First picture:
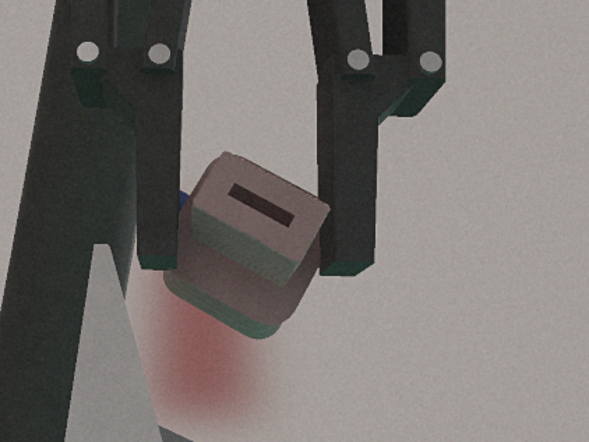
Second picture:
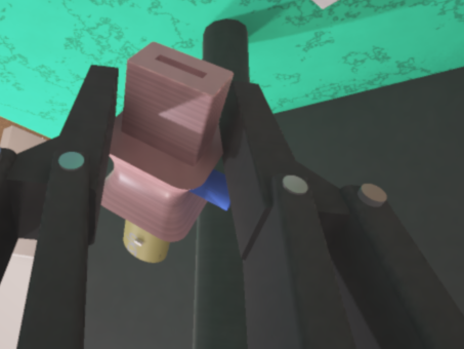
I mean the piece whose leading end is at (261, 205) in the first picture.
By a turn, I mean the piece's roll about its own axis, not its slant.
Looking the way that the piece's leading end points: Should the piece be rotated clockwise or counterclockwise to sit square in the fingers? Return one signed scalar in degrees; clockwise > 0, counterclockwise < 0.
28.4
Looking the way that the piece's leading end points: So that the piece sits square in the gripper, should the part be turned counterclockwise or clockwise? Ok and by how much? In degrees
28.4° clockwise
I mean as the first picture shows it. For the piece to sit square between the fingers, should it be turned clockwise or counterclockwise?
Counterclockwise
